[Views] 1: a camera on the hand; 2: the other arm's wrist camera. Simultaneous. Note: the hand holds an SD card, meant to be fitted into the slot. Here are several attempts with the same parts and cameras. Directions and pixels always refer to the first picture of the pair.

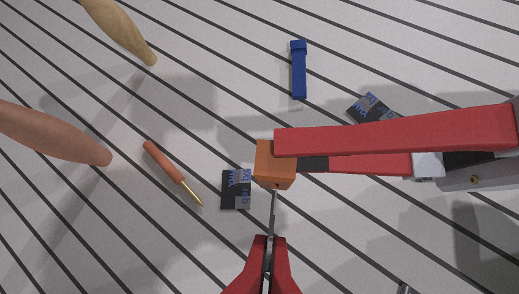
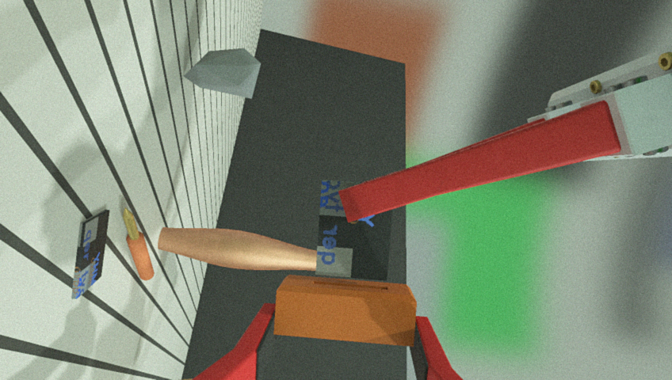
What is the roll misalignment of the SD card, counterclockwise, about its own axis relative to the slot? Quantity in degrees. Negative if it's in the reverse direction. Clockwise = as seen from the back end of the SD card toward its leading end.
0
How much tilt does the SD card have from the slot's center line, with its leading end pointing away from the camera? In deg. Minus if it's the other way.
0
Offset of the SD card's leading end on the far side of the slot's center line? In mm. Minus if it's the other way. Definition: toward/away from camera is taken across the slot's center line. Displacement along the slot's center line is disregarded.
0
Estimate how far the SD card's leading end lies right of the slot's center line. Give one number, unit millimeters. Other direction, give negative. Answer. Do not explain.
0
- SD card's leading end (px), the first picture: [274, 192]
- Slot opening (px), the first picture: [275, 185]
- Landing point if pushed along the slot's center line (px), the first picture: [275, 185]
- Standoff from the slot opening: 3 mm

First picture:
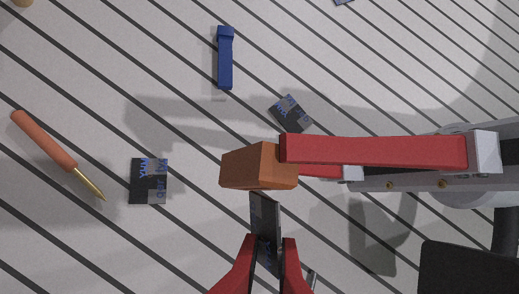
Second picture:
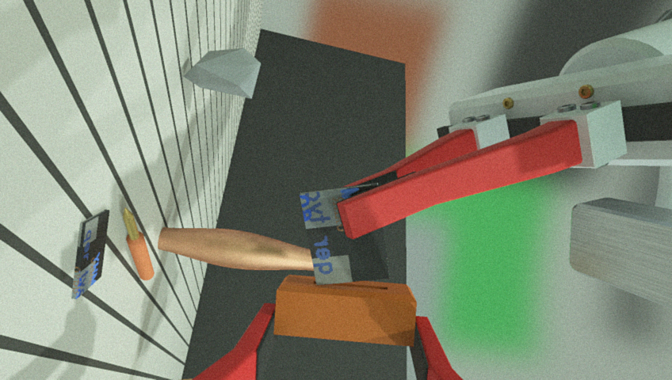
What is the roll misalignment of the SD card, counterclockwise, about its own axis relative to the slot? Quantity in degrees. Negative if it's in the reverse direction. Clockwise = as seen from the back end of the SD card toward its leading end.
-2
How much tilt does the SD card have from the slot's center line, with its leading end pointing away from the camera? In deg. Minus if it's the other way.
-18
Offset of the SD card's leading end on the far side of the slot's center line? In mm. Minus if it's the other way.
+1
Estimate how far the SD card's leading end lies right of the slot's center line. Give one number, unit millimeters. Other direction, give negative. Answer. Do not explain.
+4
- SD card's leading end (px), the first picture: [263, 196]
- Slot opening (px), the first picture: [255, 188]
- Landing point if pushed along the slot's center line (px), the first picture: [263, 189]
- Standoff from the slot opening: 3 mm

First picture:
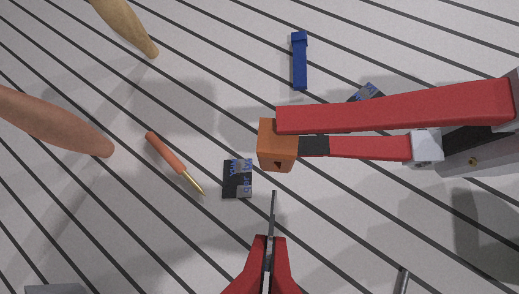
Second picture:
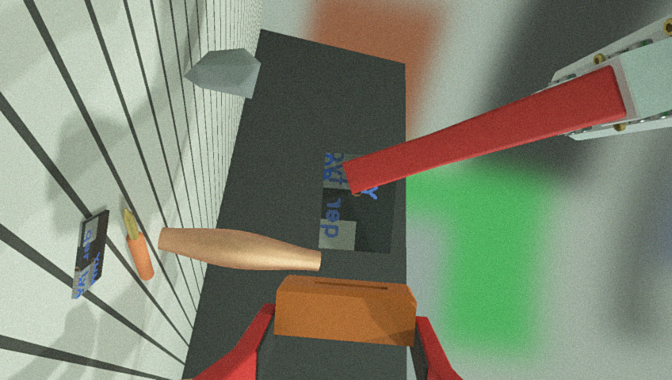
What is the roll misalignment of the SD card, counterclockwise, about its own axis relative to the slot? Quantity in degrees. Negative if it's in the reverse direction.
0
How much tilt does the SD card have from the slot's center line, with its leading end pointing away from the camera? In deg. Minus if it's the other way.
0
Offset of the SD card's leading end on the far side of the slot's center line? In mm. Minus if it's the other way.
0
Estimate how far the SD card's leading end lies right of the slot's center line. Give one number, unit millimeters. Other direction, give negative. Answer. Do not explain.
0
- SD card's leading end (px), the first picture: [274, 192]
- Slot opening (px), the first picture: [277, 166]
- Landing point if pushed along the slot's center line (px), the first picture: [277, 165]
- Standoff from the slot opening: 12 mm

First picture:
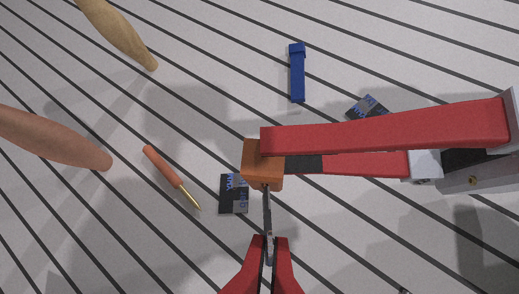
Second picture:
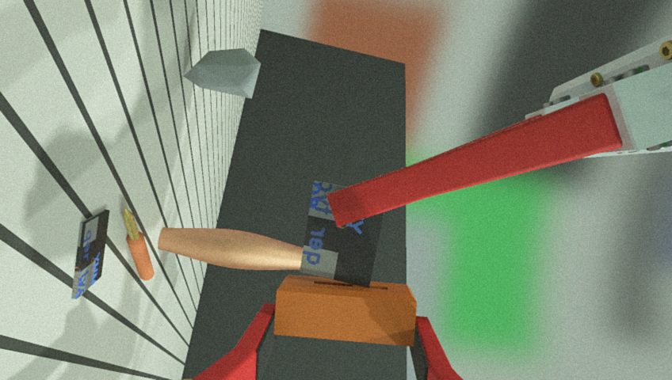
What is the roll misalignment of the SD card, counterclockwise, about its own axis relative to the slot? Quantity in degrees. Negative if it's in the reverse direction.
-6
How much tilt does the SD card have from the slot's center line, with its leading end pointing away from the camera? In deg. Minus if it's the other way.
+7
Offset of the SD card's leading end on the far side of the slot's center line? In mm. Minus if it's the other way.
+6
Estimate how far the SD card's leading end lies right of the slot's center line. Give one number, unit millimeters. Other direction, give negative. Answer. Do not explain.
0
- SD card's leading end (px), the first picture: [265, 191]
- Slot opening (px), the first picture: [265, 186]
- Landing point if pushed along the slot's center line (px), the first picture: [265, 187]
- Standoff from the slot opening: 2 mm

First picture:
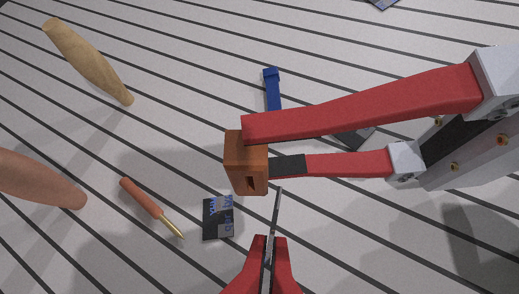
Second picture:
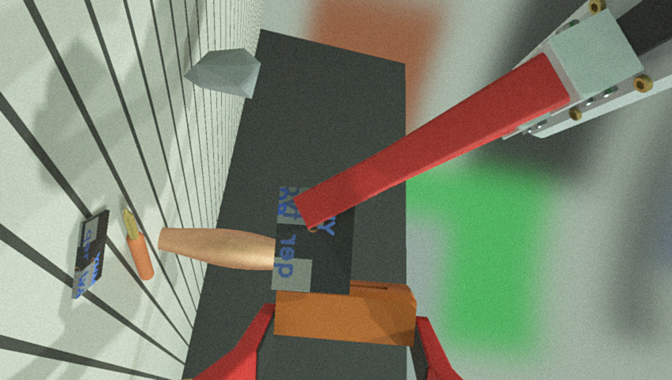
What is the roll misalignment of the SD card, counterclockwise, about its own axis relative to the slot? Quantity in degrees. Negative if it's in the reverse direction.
0
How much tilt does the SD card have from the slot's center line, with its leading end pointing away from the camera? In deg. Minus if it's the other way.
-1
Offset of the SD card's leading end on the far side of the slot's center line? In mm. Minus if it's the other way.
+12
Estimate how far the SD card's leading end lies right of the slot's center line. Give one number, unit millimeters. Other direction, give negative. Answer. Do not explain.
+13
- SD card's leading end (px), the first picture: [279, 192]
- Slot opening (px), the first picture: [250, 184]
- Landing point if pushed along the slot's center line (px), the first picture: [279, 191]
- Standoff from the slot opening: 0 mm
